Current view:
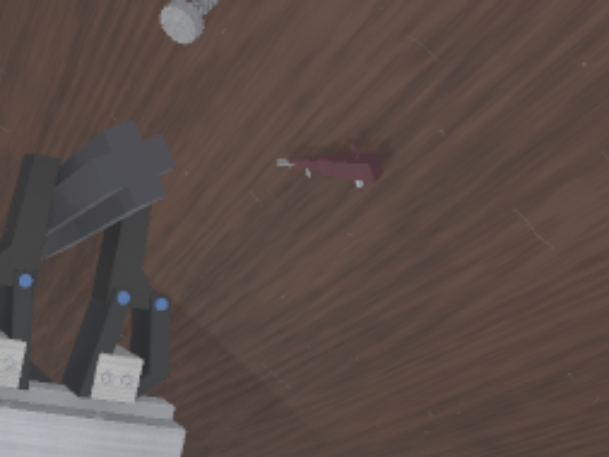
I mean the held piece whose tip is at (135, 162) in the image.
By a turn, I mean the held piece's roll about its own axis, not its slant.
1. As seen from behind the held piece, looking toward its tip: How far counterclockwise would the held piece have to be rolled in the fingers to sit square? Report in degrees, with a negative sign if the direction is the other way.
32
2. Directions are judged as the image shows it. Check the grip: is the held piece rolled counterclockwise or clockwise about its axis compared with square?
Counterclockwise
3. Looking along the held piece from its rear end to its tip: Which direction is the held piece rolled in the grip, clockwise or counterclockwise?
Clockwise
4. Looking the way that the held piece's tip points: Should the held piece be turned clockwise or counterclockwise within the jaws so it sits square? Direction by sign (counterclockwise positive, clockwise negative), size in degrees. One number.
32
